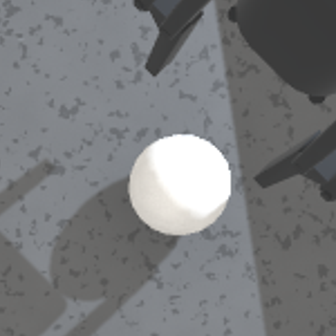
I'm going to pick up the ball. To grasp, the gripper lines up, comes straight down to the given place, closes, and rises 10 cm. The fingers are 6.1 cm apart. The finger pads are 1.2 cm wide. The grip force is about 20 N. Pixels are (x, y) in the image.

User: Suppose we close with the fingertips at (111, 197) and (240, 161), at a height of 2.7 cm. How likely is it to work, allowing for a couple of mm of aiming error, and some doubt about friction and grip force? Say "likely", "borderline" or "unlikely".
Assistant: likely
